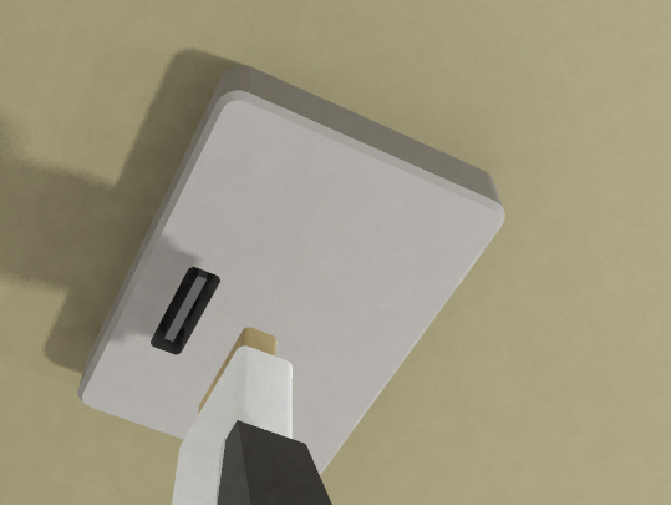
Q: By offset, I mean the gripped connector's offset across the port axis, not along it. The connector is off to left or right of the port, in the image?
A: Right
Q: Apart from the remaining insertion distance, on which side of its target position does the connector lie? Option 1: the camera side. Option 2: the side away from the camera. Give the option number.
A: 1
